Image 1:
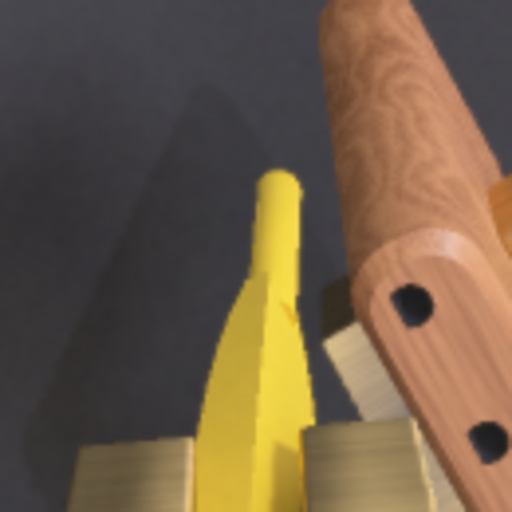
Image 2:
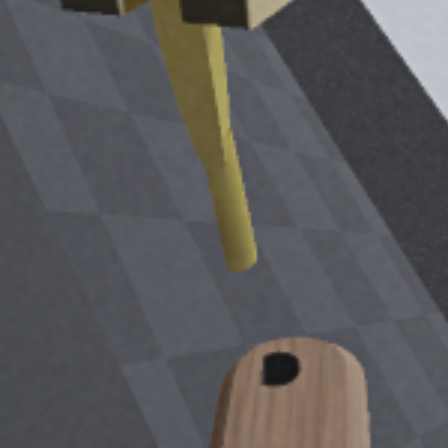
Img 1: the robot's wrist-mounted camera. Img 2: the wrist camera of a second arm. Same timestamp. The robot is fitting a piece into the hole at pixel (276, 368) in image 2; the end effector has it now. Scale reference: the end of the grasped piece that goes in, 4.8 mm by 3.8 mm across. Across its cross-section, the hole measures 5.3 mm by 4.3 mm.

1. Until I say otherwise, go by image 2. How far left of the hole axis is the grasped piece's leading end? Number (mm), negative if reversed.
3.0
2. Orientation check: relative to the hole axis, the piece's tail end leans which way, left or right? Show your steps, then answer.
Leading end at (239, 260)
30 mm back along its center line: (194, 50)
If it were straight, that would be at (215, 49)
The difference has a component of 20.6 px left
At about 8.23 px/mm, that's 20.6 / 8.23 = 2.5 mm
Its tail end leans asin(2.5 / 30) = 5° that way, so its leading end points right
Answer: Left
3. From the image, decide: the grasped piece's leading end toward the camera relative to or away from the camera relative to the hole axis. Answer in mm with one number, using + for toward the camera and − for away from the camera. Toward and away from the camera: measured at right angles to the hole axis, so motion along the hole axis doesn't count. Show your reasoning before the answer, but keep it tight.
Image 2: leading end at (239, 260), hole at (276, 368)
Image 1: leading end at (278, 190), hole at (410, 306)
Let g be the gap along the axis, d the offset away from image 2's camera, and s the offset to the right in image 2
s ≈ -3.0 mm
In image 2 it looks 13.4 mm out along the axis: 0.76 g + 0.65 d + 0.01 s = 13.4
In image 1 it looks -12.9 mm out along the axis: 0.63 g - 0.7 d - 0.35 s = -12.9
Solving: g = 0.4 mm, d = 20.2 mm
Answer: -20.2
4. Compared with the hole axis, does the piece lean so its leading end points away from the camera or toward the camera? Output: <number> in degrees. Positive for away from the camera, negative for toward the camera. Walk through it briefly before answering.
Leading end at (239, 260)
30 mm back along its center line: (194, 50)
If it were straight, that would be at (215, 49)
The difference has a component of 1.7 px away from the camera
At about 3.05 px/mm, that's 1.7 / 3.05 = 0.6 mm
Its tail end leans asin(0.6 / 30) = 1° that way, so its leading end points toward the camera
Answer: -1
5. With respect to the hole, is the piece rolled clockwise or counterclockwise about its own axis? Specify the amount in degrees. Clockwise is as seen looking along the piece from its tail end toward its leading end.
Counterclockwise, 1°
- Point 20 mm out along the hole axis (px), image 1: (440, 461)
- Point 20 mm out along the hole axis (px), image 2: (259, 209)
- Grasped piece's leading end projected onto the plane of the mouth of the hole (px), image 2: (239, 262)
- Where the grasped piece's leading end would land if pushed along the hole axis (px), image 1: (278, 188)
